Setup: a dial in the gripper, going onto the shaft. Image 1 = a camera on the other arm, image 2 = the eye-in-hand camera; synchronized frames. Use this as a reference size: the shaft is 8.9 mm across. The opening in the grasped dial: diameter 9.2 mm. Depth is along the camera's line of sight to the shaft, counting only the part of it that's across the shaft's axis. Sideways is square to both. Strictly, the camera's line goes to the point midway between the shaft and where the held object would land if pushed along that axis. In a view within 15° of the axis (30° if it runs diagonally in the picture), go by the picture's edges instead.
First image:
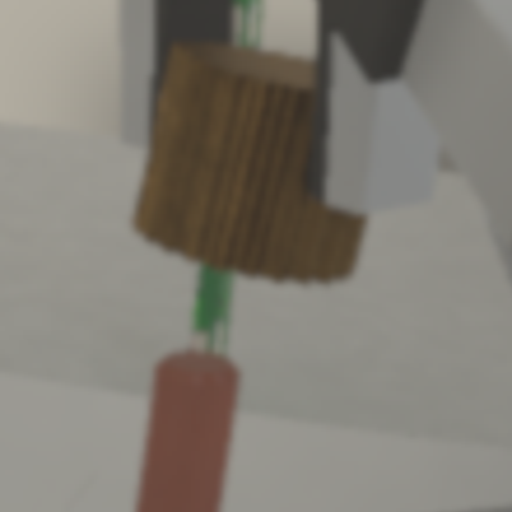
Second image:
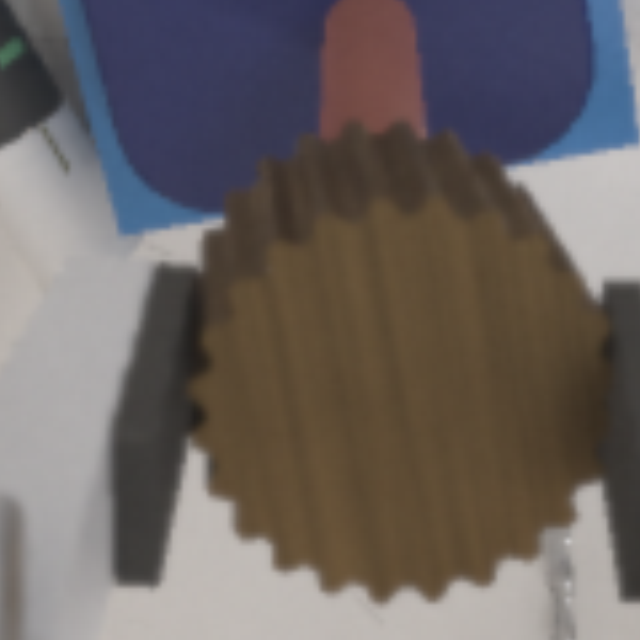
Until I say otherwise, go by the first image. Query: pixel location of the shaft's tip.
x=199, y=360
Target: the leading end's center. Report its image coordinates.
x=242, y=247
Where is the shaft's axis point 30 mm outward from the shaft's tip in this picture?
x=231, y=68
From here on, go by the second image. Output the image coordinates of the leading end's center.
x=377, y=300
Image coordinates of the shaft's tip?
x=378, y=286
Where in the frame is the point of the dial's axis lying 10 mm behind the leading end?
x=392, y=353
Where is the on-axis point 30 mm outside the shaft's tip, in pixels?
x=385, y=509
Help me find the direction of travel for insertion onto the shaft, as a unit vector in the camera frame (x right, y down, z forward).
[-0.04, -0.39, 0.92]
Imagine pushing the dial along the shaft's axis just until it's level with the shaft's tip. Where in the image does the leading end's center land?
x=375, y=230
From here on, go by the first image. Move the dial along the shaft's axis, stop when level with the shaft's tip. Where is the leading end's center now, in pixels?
x=229, y=354
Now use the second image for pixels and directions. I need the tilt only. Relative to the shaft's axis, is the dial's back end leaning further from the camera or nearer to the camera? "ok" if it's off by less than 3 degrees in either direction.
nearer
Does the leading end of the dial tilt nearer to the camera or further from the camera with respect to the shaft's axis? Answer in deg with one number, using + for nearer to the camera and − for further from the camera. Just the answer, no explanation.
-6
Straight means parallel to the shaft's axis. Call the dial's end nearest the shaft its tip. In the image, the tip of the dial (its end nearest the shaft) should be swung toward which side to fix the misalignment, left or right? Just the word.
right
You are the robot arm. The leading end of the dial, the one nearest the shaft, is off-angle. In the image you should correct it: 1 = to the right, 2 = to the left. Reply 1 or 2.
1
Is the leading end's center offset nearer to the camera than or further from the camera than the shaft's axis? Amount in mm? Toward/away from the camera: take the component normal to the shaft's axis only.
4 mm nearer
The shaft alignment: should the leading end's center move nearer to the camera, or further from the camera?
further
